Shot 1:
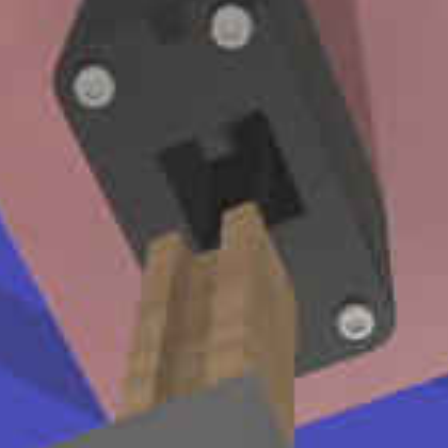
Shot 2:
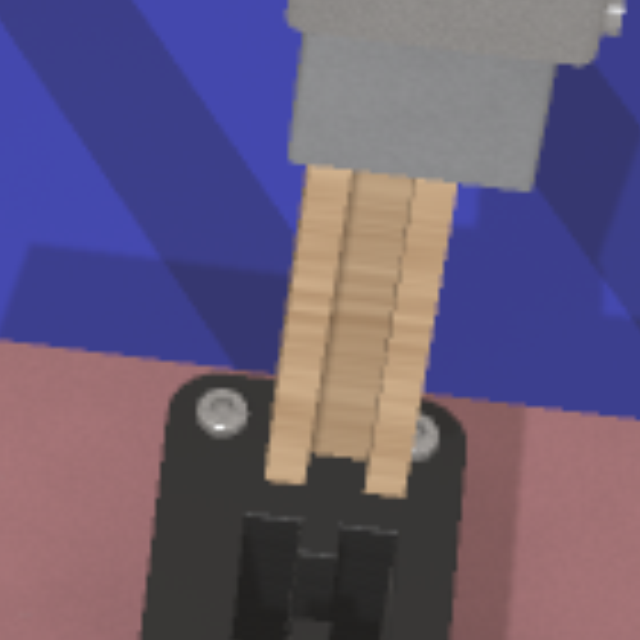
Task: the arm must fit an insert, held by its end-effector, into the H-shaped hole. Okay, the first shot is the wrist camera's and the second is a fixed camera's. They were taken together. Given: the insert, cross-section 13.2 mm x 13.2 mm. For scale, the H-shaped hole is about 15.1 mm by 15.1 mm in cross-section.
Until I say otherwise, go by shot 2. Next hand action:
It's lined up and straight, so guide it straight in.
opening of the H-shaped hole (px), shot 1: [231, 183]
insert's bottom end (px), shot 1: [223, 269]
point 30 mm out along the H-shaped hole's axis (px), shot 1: [221, 281]
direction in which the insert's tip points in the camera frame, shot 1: [0.06, -0.59, 0.80]
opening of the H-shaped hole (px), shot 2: [315, 586]
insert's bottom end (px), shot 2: [340, 431]
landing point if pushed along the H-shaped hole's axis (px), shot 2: [315, 587]
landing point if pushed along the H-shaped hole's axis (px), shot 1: [232, 183]
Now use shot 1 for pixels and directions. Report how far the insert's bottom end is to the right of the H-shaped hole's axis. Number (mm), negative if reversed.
0.1
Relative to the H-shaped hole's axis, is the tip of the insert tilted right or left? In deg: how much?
0.0 degrees
